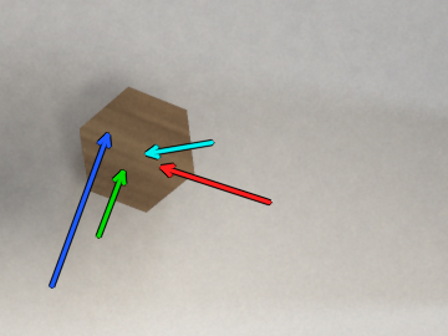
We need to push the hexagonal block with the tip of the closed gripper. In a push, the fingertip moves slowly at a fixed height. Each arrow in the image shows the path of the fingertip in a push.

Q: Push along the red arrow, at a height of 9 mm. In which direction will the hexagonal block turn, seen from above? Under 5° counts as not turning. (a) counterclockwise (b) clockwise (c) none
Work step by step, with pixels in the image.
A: The push goes from [269, 202] to [162, 167].
In the image, it goes mostly left.
The center of mass is at [132, 154].
The push's line passes through the center of mass.
Pushing left, through the center of mass, slides it with almost no turn.
Answer: c
